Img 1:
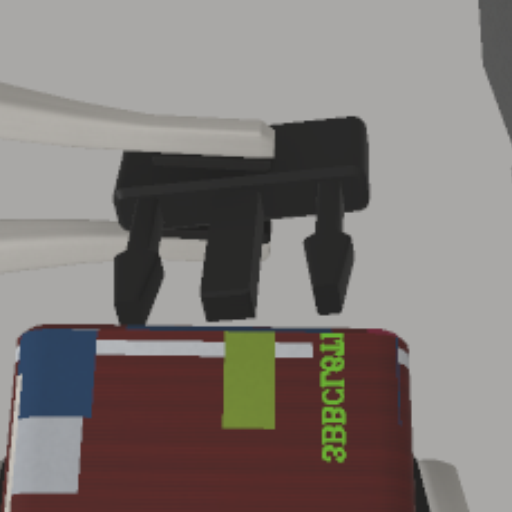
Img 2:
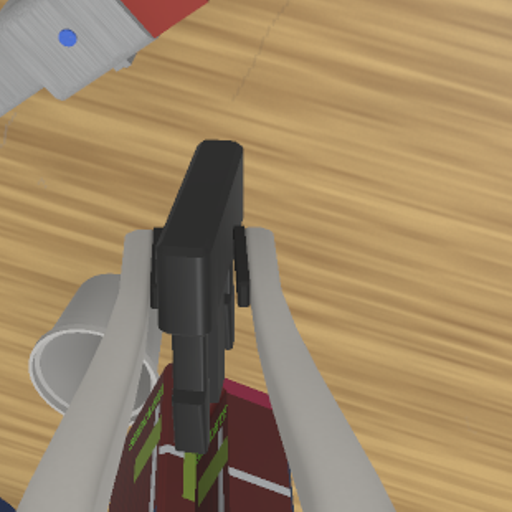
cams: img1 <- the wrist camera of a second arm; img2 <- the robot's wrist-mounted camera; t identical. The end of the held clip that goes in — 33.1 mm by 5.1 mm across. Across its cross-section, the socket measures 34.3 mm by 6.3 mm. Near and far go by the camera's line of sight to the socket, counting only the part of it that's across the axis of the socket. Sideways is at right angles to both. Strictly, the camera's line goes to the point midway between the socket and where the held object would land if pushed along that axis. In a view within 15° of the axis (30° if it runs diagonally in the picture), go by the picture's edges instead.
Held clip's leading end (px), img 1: x=227, y=308
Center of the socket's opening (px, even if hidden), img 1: x=229, y=373
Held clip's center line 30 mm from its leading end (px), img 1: x=242, y=177
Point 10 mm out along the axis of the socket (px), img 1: x=231, y=299
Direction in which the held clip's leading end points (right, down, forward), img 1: [-0.08, 0.58, -0.81]
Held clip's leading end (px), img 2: x=206, y=390
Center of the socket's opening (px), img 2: x=212, y=450
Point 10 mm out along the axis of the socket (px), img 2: x=237, y=409
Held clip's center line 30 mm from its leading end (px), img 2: x=204, y=234
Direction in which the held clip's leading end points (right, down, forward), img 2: [0.02, 0.94, 0.33]
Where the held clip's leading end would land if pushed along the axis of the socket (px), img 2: x=177, y=440
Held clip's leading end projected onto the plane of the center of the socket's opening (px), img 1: x=225, y=392
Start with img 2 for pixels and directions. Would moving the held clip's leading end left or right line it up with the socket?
Right
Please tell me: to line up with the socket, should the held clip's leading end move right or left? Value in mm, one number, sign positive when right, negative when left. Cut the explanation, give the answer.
5.9
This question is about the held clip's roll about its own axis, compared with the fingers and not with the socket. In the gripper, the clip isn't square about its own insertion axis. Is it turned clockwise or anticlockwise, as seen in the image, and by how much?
clockwise, 11°
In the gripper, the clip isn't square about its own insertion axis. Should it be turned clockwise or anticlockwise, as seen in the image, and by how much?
anticlockwise, 11°
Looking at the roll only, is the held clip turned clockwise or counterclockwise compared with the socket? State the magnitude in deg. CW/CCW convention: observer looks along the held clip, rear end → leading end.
Clockwise, 10°
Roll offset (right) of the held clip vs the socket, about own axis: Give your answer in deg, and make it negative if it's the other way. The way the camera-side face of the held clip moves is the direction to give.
-10
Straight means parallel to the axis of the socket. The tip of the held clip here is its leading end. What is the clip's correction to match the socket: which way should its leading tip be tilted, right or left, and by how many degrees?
Left, 25 degrees
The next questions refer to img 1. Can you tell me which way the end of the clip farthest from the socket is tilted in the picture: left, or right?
Right
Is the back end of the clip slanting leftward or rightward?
It slants rightward.
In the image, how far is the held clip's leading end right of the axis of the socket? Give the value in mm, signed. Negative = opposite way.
-0.5
